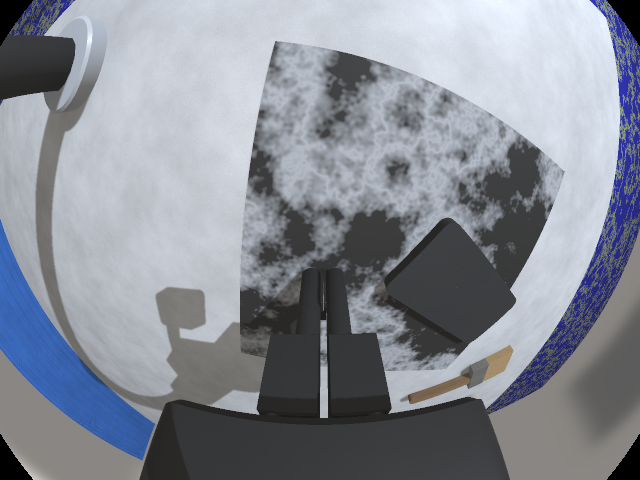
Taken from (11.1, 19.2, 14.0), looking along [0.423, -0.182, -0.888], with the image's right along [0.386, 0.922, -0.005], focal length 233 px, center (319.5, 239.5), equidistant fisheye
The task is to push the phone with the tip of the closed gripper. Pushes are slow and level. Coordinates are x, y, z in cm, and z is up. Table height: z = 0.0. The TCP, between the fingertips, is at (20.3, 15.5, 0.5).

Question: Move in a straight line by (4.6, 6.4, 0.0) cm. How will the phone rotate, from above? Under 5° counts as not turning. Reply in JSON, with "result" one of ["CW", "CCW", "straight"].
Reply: {"result": "straight"}

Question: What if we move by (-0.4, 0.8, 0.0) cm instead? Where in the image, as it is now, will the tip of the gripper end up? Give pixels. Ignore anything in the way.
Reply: (332, 268)
